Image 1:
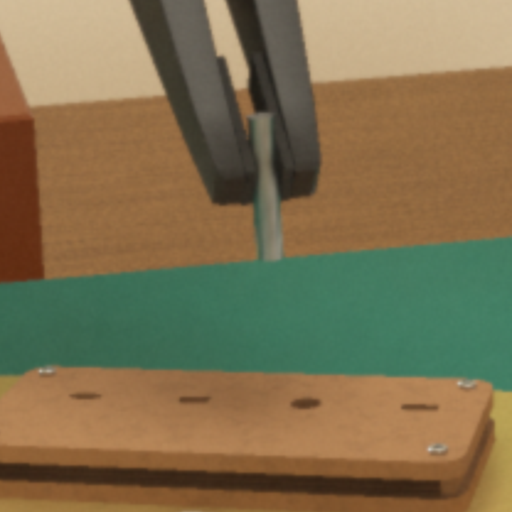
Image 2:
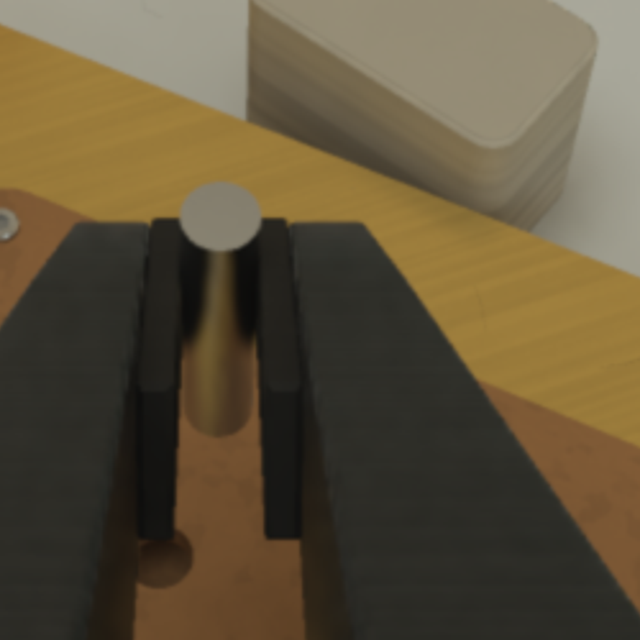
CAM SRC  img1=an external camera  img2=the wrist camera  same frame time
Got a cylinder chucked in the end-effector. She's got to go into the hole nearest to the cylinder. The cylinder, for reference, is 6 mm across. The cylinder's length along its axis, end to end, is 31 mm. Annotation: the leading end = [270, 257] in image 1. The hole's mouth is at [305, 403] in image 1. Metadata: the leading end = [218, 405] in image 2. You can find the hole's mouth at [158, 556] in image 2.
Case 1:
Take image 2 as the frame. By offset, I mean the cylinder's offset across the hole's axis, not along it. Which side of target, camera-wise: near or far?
Near.

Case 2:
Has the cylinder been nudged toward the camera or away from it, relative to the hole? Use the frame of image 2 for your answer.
Toward it

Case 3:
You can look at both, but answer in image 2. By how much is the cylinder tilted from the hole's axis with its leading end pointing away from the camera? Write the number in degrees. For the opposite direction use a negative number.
1
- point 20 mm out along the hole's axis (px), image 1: [300, 313]
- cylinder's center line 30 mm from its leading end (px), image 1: [260, 120]
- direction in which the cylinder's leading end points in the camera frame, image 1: [0.07, 1.00, 0.05]
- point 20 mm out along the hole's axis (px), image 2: [153, 465]
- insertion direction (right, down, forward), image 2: [0.00, 0.56, 0.83]
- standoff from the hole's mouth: 32.7 mm
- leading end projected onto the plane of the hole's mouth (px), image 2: [218, 562]
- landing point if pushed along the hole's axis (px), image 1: [278, 405]

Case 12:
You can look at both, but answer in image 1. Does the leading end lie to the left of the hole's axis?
yes

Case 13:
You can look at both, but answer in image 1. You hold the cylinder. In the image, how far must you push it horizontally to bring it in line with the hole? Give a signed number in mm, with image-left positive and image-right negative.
-5.9 mm
